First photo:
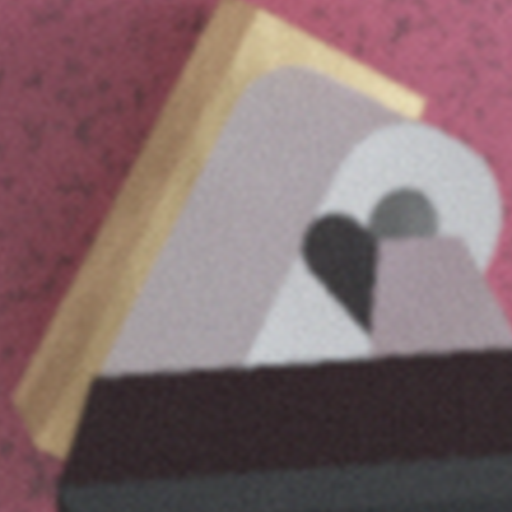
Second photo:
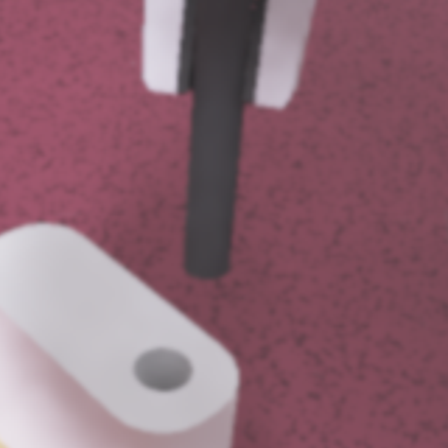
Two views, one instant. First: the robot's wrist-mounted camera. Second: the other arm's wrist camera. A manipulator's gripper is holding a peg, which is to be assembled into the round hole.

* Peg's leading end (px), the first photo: (333, 246)
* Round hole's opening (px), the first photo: (403, 229)
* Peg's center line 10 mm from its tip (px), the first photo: (364, 277)
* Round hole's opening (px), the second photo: (163, 369)
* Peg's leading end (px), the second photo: (206, 265)
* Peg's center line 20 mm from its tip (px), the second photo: (214, 150)
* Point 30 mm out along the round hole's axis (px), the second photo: (170, 210)
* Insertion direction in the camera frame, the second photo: [0.00, 0.74, 0.67]
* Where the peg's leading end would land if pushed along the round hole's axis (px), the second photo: (202, 318)
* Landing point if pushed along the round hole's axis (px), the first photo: (298, 218)

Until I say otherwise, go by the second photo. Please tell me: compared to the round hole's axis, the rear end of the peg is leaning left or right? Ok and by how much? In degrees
0.4° left

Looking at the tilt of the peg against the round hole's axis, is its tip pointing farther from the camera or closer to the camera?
Closer

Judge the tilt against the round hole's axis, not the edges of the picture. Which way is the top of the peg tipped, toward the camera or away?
away

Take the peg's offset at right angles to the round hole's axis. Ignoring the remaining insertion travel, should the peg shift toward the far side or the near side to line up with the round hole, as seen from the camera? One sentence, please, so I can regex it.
It should shift toward the near side.
